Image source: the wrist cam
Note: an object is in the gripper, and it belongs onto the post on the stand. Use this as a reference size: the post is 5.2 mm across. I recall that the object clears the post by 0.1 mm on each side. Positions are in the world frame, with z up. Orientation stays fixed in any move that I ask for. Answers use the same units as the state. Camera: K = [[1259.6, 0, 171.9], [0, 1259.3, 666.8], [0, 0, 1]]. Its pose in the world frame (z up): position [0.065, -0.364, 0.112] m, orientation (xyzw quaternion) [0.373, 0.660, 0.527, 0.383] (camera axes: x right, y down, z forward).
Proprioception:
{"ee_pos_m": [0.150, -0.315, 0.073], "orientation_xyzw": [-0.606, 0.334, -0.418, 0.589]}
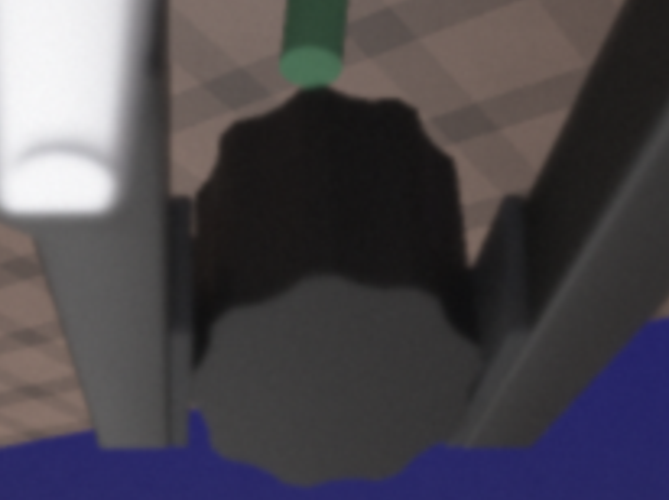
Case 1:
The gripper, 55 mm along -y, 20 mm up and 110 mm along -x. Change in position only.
[-0.110, -0.055, 0.020]
